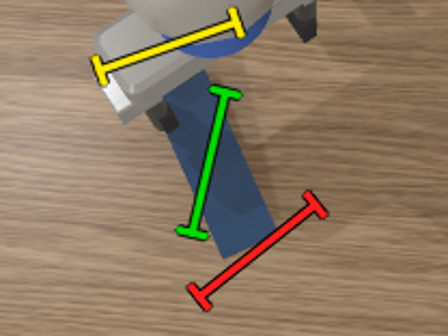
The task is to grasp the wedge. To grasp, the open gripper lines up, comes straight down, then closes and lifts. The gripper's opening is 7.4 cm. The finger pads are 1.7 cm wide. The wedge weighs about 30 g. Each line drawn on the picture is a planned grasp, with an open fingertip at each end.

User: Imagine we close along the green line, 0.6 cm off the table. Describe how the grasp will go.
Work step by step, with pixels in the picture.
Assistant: Open fingertips: (192, 233) and (225, 92)
Way in: a finger hits the wedge at (207, 76).
Answer: A finger hits the wedge on the way in.
